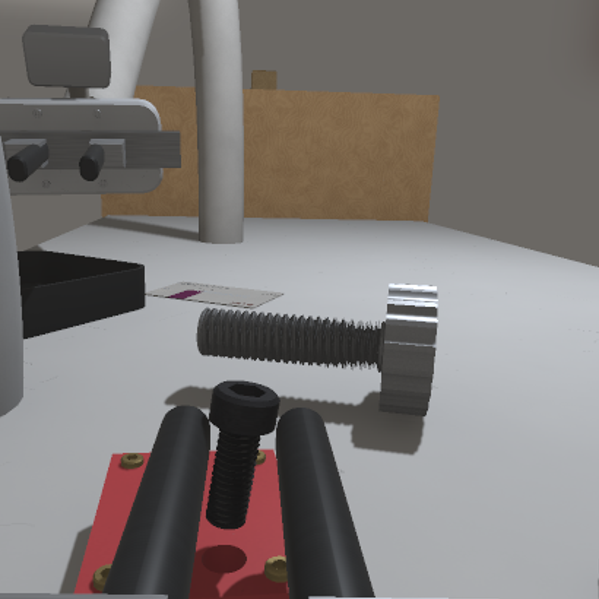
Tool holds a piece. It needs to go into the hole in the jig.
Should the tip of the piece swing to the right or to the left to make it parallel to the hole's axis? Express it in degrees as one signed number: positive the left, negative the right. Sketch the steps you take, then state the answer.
Tip at (225, 518)
20 mm back along its center line: (242, 420)
If it were straight, that would be at (226, 421)
The difference has a component of 15.6 px to the right
At about 5.49 px/mm, that's 15.6 / 5.49 = 2.8 mm
Its top leans asin(2.8 / 20) = 8° that way, so its tip points to the left
So: -8
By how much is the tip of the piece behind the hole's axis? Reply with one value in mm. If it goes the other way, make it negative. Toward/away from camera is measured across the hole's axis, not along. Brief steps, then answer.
Tip at (225, 518), hole at (224, 558)
Gap along the axis ≈ 6.1 mm
Pushed straight in, it lands at (225, 547)
Its miss has a component of 11.5 px away from the viewer
Scale that way ≈ 3.32 px/mm
Offset = 11.5 / 3.32 = 3.5 mm
So: +3.5
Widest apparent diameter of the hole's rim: 45 px
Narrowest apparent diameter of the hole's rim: 29 px
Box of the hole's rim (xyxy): [201, 544, 246, 573]
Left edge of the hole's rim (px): (201, 558)
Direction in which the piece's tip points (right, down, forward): [-0.16, 0.97, 0.20]
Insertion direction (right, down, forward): [-0.02, 0.97, 0.25]
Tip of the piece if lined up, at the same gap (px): (224, 529)
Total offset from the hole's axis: 3.5 mm
